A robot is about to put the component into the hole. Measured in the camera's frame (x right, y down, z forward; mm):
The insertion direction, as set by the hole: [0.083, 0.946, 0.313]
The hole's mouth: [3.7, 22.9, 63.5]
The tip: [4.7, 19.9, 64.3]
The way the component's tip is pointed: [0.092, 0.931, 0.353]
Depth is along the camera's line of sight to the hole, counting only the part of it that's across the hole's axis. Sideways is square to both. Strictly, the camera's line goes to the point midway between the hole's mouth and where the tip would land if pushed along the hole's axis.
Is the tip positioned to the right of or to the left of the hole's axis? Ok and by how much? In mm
1.2 mm right
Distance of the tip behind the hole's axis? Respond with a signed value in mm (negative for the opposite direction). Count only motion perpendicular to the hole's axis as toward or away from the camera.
+1.8
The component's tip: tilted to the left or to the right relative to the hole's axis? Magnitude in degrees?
0 degrees
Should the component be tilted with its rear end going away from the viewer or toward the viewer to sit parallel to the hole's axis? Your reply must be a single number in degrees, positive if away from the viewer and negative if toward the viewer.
+2
